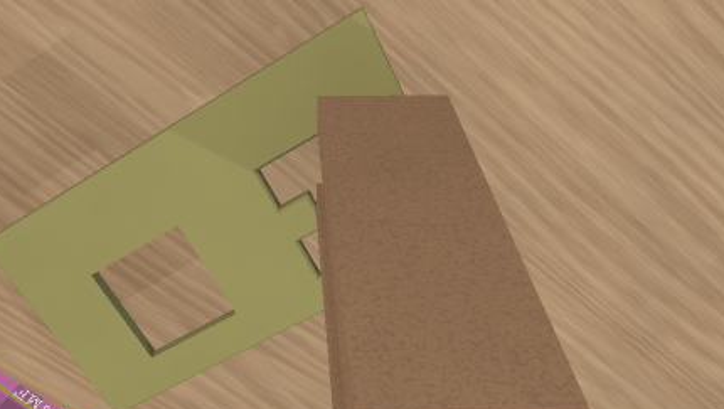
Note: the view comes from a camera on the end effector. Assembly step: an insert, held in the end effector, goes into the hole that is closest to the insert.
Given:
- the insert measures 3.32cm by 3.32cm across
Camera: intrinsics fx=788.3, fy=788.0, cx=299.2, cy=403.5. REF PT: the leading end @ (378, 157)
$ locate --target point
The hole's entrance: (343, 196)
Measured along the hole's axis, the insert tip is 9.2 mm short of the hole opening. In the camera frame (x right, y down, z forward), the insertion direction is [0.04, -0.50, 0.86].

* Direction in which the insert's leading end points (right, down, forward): [-0.03, -0.66, 0.75]
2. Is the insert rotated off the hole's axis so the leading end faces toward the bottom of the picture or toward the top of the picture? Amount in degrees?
Up, 11 deg
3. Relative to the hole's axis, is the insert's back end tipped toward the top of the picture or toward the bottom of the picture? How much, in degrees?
Down, 11 deg
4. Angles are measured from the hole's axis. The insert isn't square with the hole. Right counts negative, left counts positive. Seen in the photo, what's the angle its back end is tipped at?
-4°
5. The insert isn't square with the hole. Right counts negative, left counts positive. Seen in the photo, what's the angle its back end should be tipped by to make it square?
4°
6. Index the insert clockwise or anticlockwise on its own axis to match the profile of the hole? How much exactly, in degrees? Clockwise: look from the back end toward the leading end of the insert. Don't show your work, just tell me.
Anticlockwise, 30 deg
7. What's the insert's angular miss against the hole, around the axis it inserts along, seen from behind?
30 degrees clockwise
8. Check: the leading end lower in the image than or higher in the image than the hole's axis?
Higher
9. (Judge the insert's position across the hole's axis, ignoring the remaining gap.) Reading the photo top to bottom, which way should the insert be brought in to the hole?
Toward the bottom
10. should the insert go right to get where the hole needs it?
no
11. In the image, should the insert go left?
Yes
